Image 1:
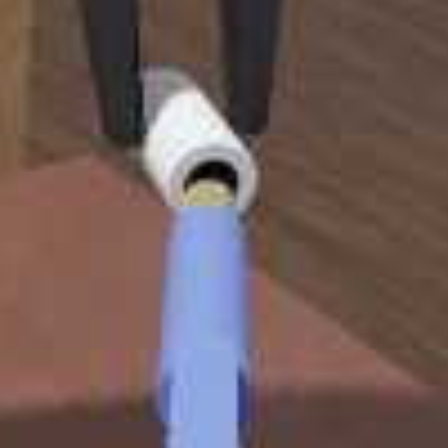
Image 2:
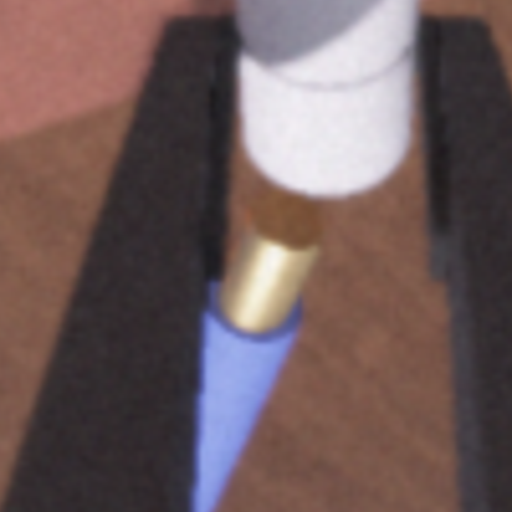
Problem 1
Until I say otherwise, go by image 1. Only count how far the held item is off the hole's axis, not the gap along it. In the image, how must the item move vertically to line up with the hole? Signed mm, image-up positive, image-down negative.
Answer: -2.1 mm

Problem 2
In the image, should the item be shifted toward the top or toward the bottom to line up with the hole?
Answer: Toward the bottom

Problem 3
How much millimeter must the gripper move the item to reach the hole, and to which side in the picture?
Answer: 3.3 mm to the right

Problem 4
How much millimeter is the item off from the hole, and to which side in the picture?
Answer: 3.3 mm to the left

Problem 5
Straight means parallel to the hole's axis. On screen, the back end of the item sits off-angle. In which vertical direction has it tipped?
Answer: Up

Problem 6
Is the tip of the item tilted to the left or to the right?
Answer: The tip is tilted to the right.

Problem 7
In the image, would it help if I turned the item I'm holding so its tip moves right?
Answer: No
